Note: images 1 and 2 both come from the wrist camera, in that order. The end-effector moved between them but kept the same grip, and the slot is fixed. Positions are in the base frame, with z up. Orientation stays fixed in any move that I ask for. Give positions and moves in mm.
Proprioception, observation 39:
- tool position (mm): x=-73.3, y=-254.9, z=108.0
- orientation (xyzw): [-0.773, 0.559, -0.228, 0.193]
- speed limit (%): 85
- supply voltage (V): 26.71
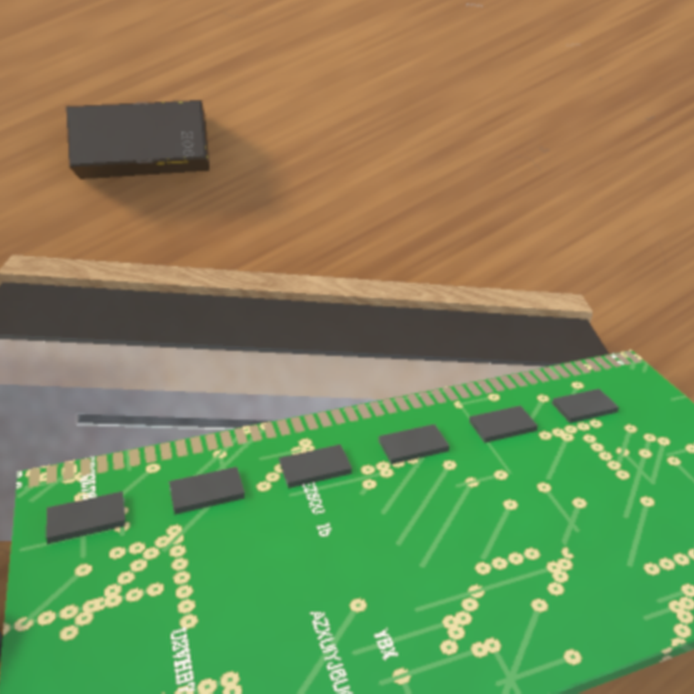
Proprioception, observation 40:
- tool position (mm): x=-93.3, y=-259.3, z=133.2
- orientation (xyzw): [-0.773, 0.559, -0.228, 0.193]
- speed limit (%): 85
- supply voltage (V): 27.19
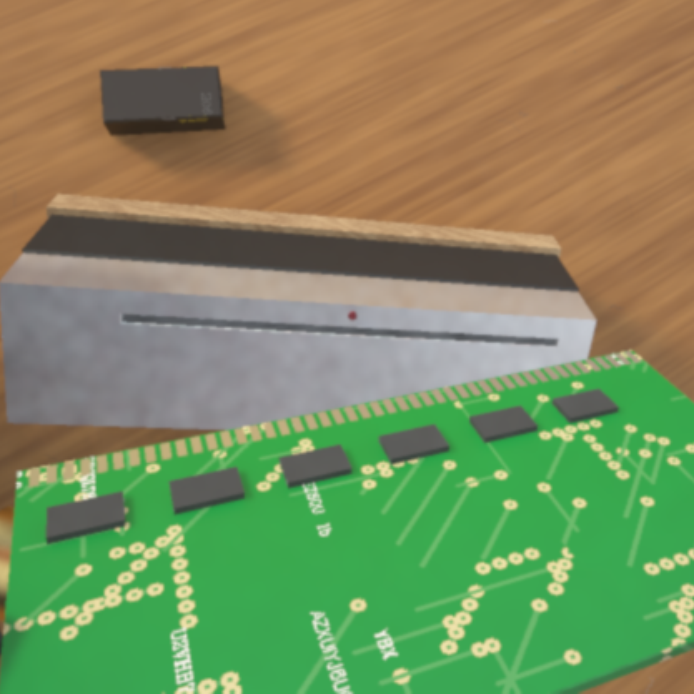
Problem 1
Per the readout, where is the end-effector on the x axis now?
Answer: -93.3 mm

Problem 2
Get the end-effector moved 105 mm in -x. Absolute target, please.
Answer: x=-198.3, y=-259.3, z=133.2

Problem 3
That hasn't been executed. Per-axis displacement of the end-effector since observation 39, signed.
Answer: x=-20.0, y=-4.4, z=25.2
